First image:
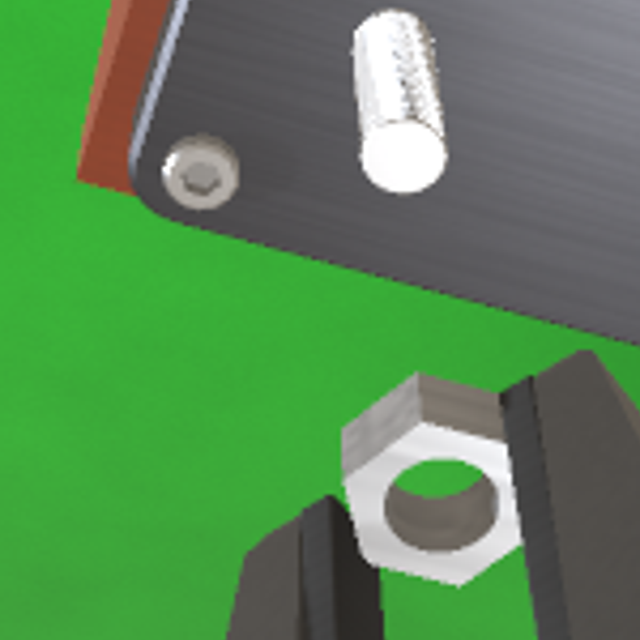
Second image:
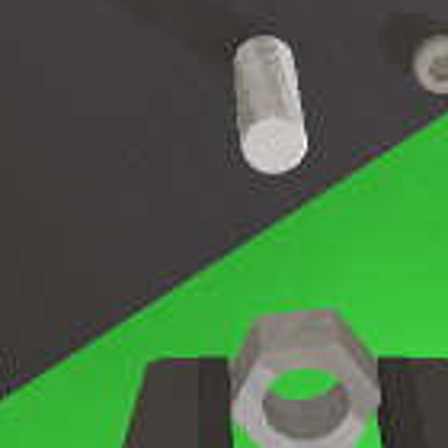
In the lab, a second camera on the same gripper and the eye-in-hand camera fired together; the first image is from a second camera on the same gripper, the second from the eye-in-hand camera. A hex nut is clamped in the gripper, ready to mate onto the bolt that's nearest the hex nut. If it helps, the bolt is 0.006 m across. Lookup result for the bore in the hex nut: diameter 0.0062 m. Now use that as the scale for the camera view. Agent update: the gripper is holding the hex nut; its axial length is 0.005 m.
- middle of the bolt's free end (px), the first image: [404, 157]
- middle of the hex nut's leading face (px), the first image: [435, 451]
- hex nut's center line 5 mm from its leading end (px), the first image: [441, 504]
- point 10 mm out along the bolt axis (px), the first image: [412, 231]
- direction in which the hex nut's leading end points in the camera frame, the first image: [-0.01, -0.51, 0.86]
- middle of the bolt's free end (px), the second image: [273, 146]
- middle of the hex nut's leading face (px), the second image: [300, 364]
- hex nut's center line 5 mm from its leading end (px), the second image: [305, 404]
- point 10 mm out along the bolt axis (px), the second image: [280, 200]
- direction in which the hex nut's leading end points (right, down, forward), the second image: [-0.03, -0.49, 0.87]
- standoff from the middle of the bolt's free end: 34.6 mm
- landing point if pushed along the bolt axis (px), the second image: [273, 146]
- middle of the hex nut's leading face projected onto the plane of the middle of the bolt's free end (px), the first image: [404, 156]
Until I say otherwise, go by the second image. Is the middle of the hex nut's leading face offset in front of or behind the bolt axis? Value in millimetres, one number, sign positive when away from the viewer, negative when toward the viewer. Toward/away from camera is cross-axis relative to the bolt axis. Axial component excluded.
0.1
